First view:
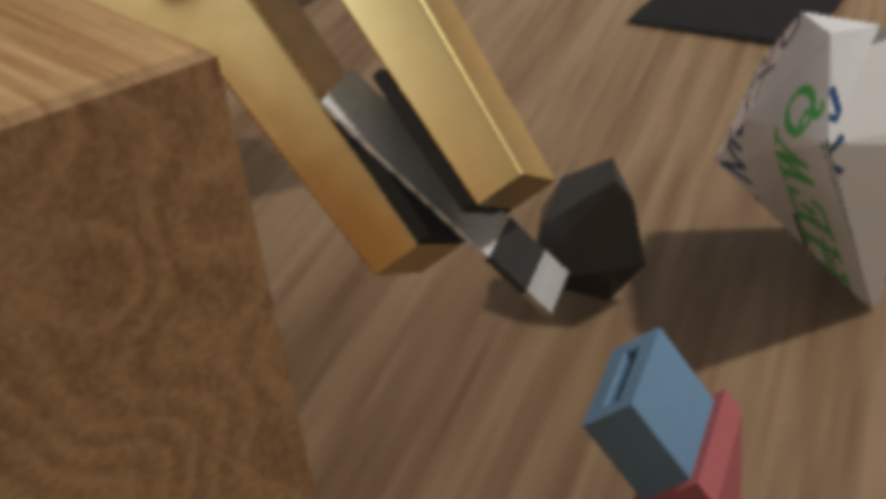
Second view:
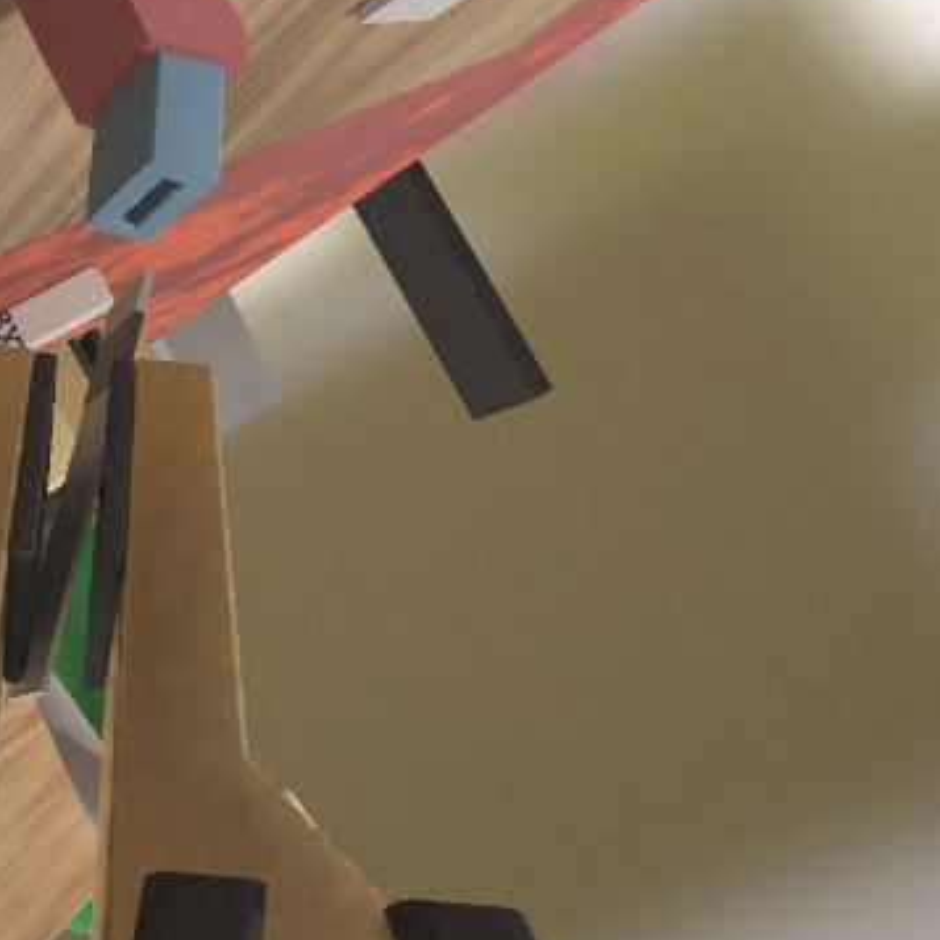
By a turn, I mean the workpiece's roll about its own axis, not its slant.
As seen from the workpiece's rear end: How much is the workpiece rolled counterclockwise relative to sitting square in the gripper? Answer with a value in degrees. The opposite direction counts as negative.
-15
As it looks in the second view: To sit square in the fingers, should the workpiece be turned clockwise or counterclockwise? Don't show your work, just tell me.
Counterclockwise
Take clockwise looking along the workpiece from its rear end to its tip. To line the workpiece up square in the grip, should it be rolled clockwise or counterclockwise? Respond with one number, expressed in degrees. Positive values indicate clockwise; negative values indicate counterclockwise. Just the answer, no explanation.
-15
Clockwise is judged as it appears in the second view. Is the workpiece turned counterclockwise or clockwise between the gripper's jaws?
Clockwise
